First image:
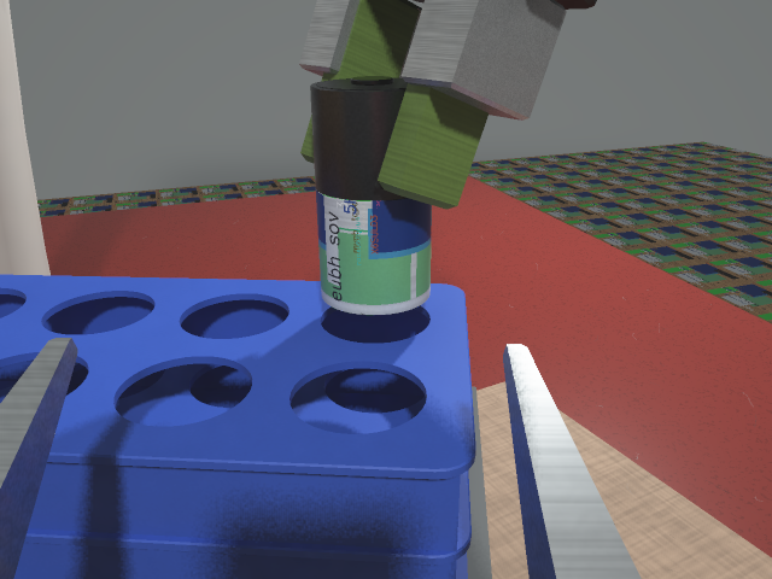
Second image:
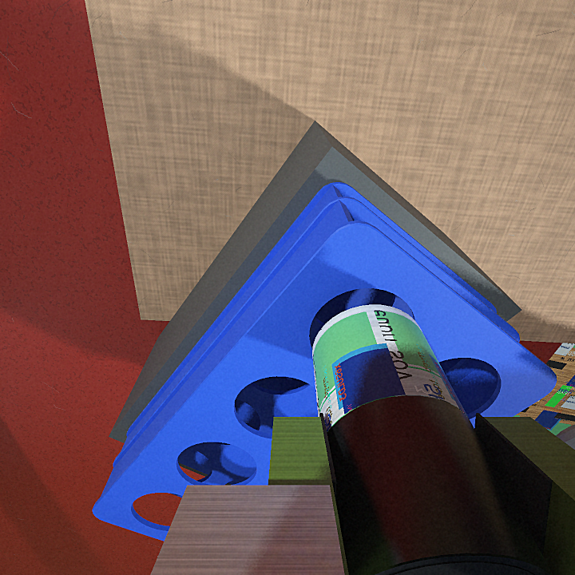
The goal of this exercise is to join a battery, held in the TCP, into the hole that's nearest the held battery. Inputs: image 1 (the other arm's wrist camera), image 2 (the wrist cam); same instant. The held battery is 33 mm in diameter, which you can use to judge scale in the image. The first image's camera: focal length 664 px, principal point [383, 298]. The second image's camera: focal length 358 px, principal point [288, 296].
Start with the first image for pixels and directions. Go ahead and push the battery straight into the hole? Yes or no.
Yes. It's lined up and straight, so push it straight in.
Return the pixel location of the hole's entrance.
[375, 318]
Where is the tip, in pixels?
[375, 293]
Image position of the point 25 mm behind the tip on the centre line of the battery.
[374, 213]
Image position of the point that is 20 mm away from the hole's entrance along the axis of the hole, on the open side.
[374, 257]
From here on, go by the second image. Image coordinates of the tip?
[367, 350]
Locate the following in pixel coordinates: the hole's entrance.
[362, 333]
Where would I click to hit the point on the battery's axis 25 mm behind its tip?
[387, 417]
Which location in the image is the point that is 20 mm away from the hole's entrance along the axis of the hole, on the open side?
[375, 378]
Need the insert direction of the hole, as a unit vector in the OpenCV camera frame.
[0.00, -0.52, 0.85]
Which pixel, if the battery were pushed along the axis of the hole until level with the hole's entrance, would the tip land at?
[362, 333]
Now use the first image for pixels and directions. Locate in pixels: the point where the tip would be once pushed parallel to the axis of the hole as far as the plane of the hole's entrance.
[376, 317]
